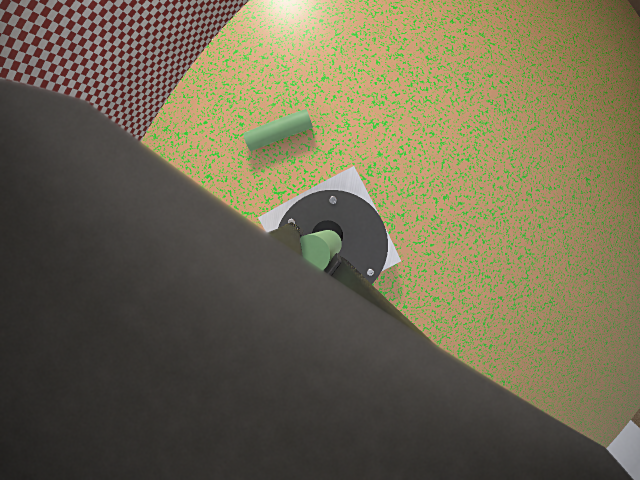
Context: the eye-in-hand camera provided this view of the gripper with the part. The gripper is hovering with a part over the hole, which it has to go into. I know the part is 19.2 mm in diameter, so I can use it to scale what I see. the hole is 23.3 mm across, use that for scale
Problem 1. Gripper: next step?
Swing the part's rear end 8° right and 6° down in the image, pivoting on its leading end. Shift the part 3.3 mm up in the image. Then push it straight in.
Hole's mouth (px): [327, 235]
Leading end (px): [327, 243]
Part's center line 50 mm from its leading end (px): [314, 252]
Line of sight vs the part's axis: 9°
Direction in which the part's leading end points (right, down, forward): [0.17, -0.07, 0.98]
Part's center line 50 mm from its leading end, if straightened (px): [328, 262]
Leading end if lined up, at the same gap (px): [327, 239]
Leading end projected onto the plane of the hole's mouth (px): [327, 240]
